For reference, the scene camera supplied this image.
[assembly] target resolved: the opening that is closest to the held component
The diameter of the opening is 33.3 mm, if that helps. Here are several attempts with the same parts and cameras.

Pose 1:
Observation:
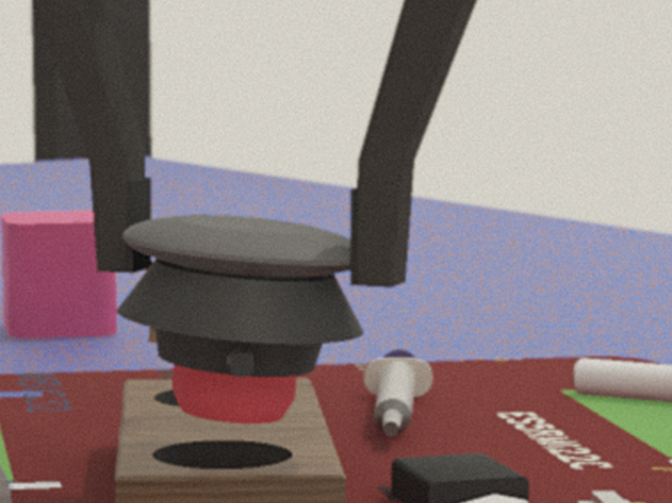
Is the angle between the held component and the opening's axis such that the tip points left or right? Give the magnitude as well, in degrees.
left, 5 degrees
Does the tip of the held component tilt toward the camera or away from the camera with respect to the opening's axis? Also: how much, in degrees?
0 degrees
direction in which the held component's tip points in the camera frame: [-0.08, 0.98, 0.17]
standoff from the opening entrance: 10.4 mm

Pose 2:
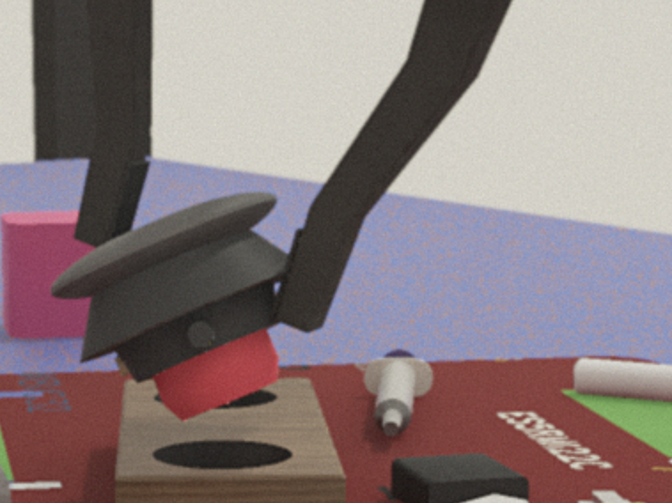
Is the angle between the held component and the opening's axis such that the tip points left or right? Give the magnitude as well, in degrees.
right, 23 degrees
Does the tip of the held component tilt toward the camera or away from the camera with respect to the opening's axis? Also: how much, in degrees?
toward, 11 degrees
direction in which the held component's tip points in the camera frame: [0.39, 0.92, -0.04]
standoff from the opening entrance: 13.3 mm

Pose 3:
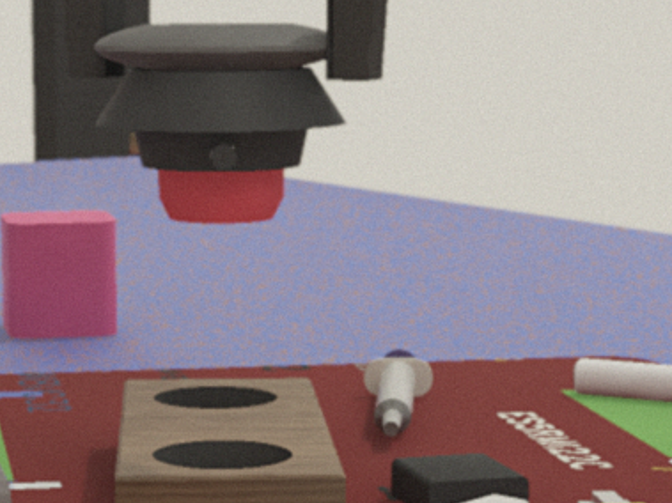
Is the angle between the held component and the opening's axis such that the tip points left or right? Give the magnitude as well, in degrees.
0 degrees
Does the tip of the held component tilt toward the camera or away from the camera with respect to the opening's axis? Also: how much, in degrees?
0 degrees
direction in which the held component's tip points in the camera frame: [0.01, 0.99, 0.16]
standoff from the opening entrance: 56.2 mm

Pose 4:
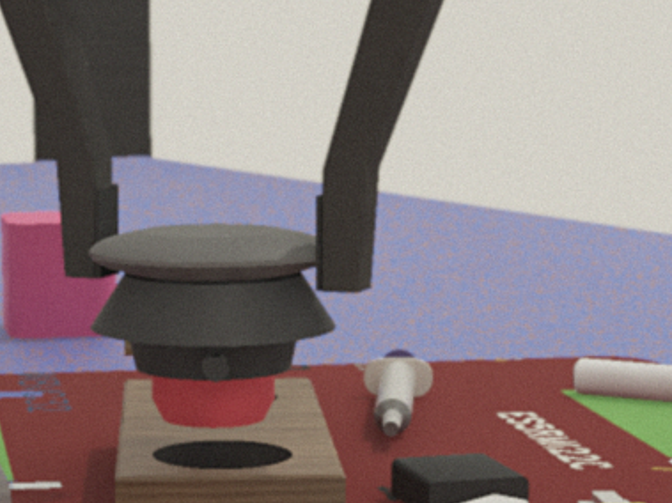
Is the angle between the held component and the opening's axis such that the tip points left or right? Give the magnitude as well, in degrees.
0 degrees
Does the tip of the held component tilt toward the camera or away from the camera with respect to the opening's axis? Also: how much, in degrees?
0 degrees
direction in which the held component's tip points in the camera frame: [0.01, 0.99, 0.16]
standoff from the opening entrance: 8.3 mm

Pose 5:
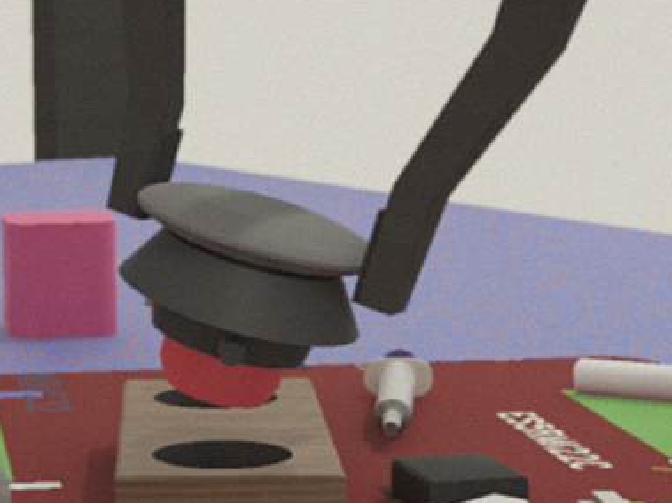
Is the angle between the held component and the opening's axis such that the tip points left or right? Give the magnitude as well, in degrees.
left, 16 degrees
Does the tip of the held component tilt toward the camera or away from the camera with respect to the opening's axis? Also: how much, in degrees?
away, 6 degrees
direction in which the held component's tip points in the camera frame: [-0.26, 0.93, 0.26]
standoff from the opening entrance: 16.6 mm

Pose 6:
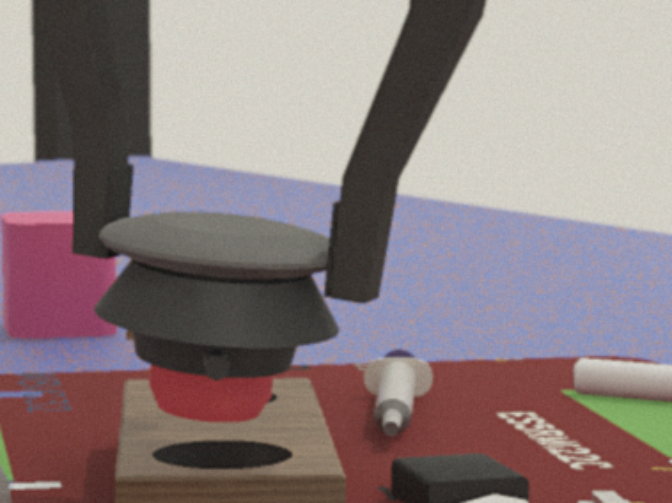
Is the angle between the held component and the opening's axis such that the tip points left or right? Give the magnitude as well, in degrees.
left, 5 degrees
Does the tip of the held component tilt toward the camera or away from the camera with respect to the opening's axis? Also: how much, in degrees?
away, 3 degrees
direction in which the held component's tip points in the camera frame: [-0.08, 0.97, 0.22]
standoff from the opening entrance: 10.5 mm

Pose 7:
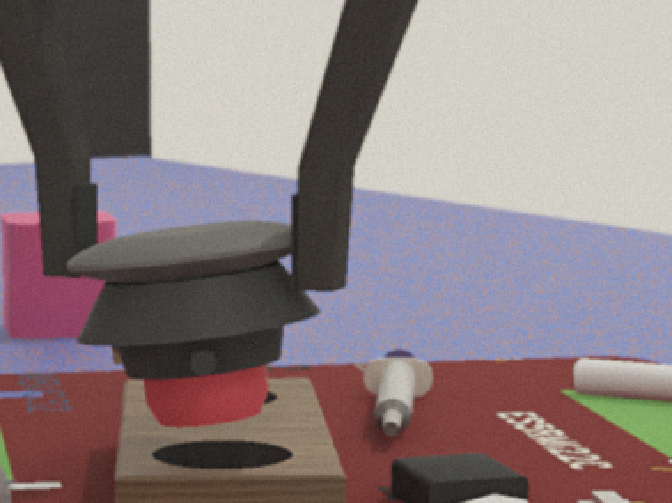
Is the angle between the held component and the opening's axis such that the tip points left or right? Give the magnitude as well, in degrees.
right, 7 degrees
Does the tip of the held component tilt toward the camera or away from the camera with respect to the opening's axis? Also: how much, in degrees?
toward, 3 degrees
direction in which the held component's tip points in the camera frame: [0.12, 0.99, 0.11]
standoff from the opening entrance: 8.7 mm

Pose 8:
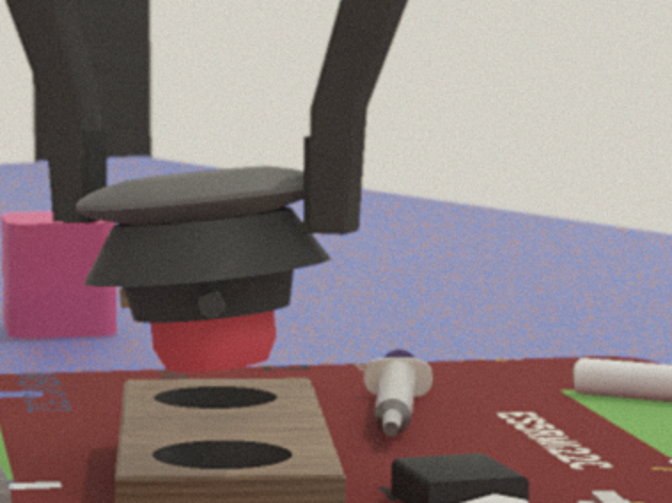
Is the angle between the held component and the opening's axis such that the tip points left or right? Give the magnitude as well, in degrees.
right, 5 degrees
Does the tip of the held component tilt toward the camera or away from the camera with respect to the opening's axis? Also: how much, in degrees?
toward, 3 degrees
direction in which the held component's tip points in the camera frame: [0.10, 0.99, 0.11]
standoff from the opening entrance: 22.1 mm
